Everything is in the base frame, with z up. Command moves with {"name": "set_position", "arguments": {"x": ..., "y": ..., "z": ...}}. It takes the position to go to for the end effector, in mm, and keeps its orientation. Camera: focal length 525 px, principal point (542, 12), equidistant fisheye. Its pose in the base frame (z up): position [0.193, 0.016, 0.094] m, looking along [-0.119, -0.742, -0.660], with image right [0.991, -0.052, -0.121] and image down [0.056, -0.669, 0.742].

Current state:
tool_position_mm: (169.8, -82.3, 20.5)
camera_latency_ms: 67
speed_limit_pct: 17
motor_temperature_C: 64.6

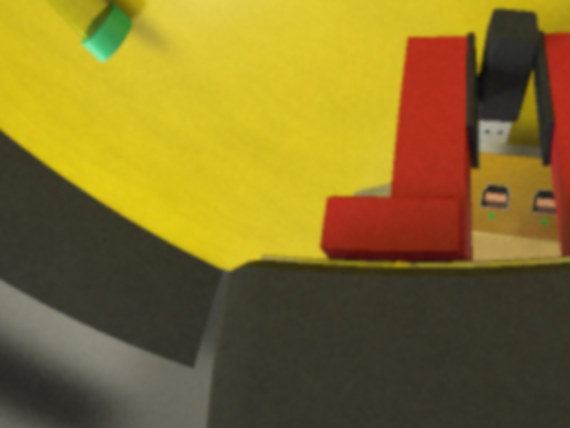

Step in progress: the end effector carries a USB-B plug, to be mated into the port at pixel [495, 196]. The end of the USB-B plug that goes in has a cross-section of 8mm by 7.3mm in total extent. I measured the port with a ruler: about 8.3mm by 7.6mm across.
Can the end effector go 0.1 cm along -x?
{"name": "set_position", "arguments": {"x": 168.8, "y": -82.3, "z": 20.5}}

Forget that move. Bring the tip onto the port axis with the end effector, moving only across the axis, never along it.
{"name": "set_position", "arguments": {"x": 169.8, "y": -82.3, "z": 29.8}}

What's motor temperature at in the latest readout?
64.6 C
